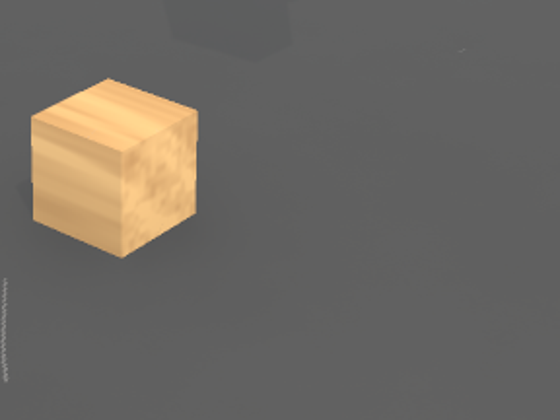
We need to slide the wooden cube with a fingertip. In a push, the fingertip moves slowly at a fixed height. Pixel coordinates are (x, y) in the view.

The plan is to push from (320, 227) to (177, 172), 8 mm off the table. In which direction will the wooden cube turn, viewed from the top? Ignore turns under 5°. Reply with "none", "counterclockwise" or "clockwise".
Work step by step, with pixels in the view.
In the view, it goes mostly left.
The center of mass is at (114, 166). Projected to the push's height, it's at (114, 181).
The push's line passes above the center of mass.
Pushing left, above the center of mass, turns it counterclockwise.
Answer: counterclockwise
